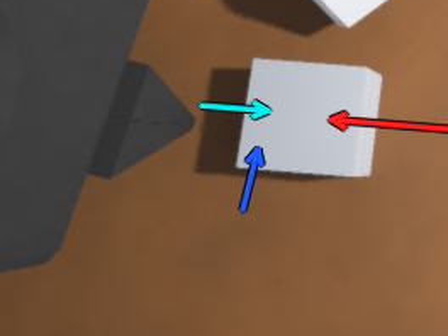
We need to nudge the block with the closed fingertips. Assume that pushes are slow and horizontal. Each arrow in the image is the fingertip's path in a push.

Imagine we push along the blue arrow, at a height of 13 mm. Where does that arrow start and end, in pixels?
From (242, 209) to (257, 149)

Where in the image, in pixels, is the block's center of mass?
(313, 118)

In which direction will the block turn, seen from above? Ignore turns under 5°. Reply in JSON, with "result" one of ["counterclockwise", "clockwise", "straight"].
{"result": "clockwise"}
